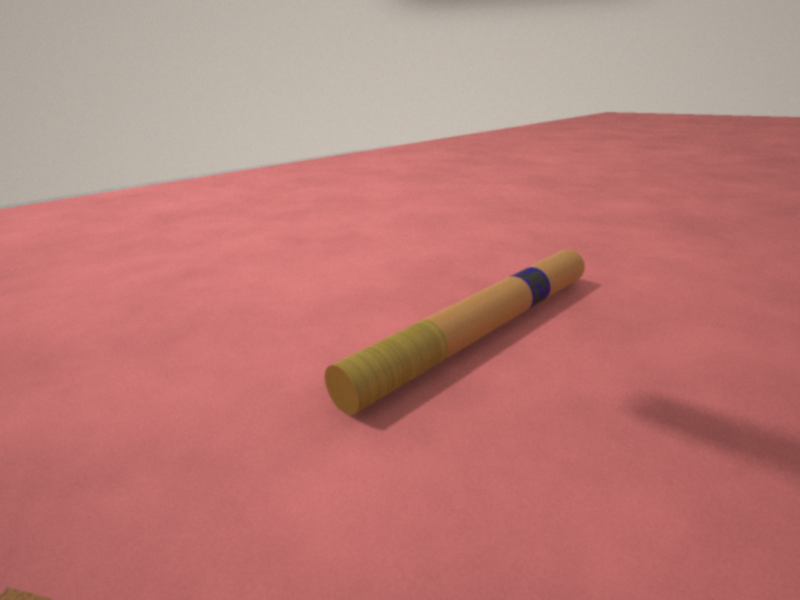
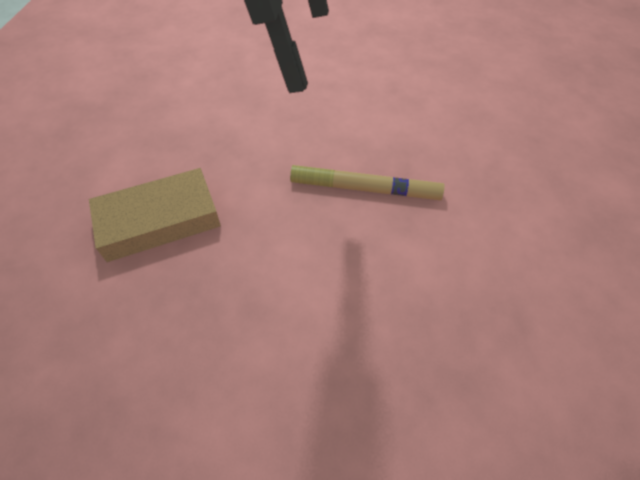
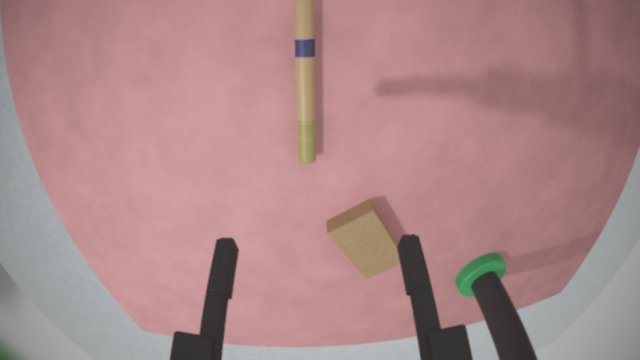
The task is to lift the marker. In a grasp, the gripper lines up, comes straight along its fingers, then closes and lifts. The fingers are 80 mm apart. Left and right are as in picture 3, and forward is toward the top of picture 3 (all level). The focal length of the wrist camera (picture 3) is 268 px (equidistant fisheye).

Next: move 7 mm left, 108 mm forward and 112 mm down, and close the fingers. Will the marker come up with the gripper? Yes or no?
No

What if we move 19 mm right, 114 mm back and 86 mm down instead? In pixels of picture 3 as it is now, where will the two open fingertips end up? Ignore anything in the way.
[295, 265] and [374, 263]

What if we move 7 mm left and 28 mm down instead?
[235, 209] and [374, 208]

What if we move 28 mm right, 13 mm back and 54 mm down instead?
[298, 202] and [413, 199]

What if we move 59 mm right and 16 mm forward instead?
[359, 217] and [502, 209]
